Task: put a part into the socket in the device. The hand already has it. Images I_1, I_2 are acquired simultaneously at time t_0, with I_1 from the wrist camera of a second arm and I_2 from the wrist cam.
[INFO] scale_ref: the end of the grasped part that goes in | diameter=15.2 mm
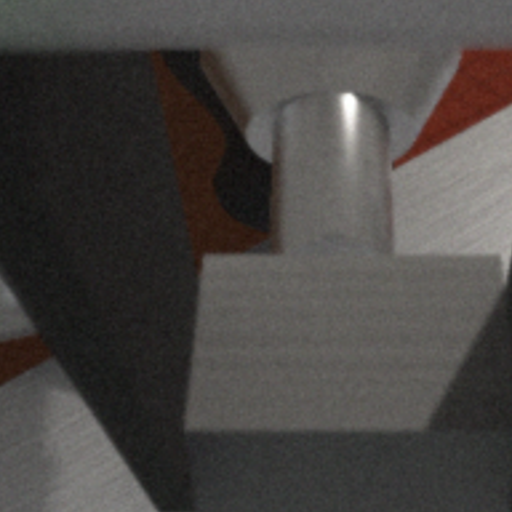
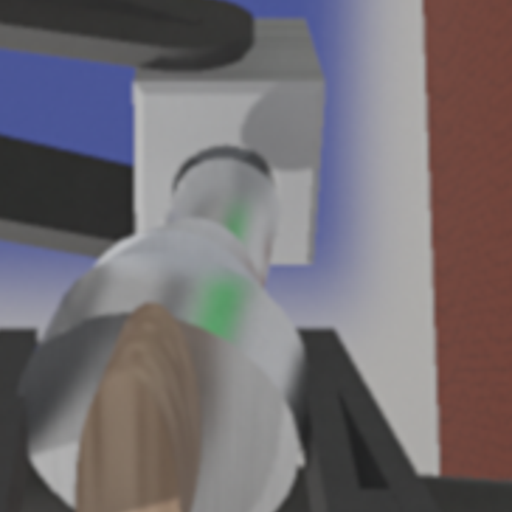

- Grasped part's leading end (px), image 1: [333, 276]
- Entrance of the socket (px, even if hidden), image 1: [369, 338]
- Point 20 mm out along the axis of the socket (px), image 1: [367, 227]
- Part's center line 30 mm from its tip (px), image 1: [330, 91]
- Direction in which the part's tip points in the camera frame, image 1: [0.02, 0.88, -0.48]
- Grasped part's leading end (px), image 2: [228, 204]
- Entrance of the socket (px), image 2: [225, 192]
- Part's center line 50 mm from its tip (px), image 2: [146, 454]
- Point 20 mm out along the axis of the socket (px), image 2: [233, 268]
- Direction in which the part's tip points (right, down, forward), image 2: [0.21, -0.37, 0.90]
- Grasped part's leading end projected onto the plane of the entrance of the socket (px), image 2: [224, 167]
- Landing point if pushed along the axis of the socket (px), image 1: [332, 336]

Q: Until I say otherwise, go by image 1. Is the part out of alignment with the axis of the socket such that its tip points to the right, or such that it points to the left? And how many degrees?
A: Right, 1 deg

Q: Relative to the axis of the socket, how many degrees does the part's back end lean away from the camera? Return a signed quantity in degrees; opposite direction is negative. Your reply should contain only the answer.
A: -12

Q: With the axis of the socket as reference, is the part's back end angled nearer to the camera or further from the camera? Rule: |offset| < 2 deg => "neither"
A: Nearer

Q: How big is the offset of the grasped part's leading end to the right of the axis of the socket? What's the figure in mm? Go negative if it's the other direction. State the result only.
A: -4.3

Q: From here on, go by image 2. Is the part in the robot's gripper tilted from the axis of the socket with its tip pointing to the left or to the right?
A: Right

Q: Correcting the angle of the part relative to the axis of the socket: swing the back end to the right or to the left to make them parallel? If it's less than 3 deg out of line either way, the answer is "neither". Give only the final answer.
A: Right
